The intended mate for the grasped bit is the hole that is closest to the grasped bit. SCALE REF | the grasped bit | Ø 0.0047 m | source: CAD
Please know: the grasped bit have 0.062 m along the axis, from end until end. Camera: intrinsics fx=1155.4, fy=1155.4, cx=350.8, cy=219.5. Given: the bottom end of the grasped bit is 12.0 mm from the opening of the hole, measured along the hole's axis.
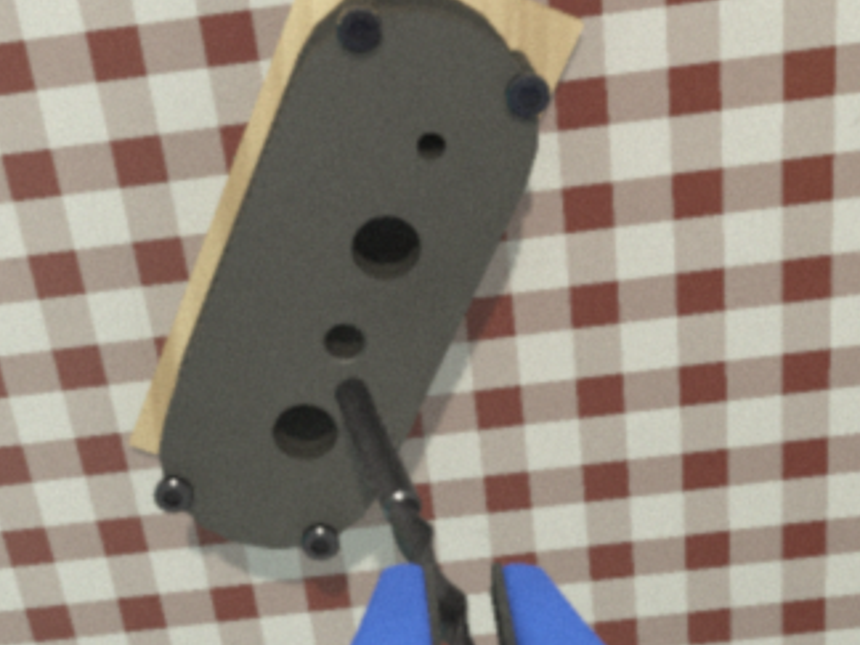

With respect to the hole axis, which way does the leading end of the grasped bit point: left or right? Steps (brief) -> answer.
Leading end at (350, 390)
30 mm back along its center line: (409, 521)
If it were straight, that would be at (350, 523)
The difference has a component of 59.2 px right
At about 8.71 px/mm, that's 59.2 / 8.71 = 6.8 mm
Its back end leans asin(6.8 / 30) = 13° that way, so its leading end points left
So: left
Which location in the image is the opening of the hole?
(344, 343)
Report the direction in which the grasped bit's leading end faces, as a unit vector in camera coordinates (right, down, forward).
[-0.23, -0.37, 0.90]
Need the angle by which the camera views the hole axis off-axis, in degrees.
28°
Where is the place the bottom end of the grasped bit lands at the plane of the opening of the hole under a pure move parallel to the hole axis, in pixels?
(350, 349)
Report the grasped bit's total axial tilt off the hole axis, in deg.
13°
